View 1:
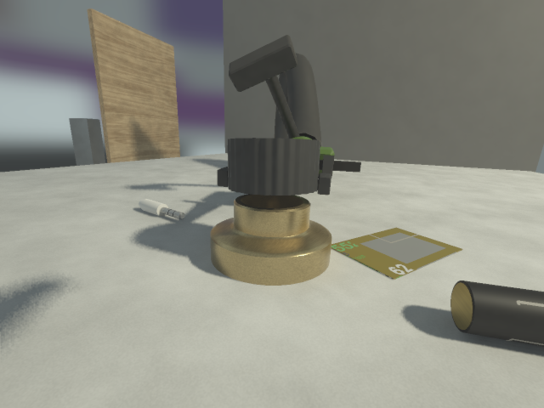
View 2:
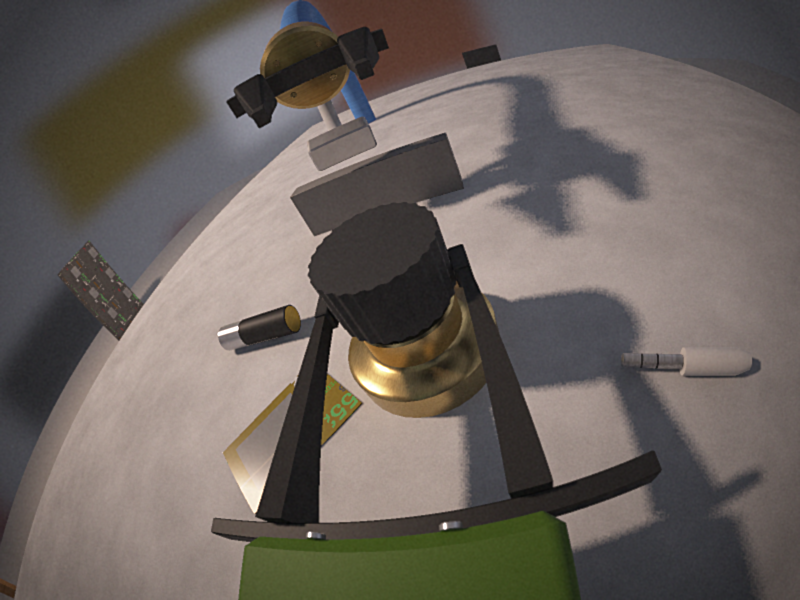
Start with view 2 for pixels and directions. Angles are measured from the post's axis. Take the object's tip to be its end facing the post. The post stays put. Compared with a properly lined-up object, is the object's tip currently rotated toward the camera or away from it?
The tip is rotated 3.1° away from the camera.
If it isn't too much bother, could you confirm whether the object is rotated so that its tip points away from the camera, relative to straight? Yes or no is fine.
Yes
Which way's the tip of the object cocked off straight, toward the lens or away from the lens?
Away
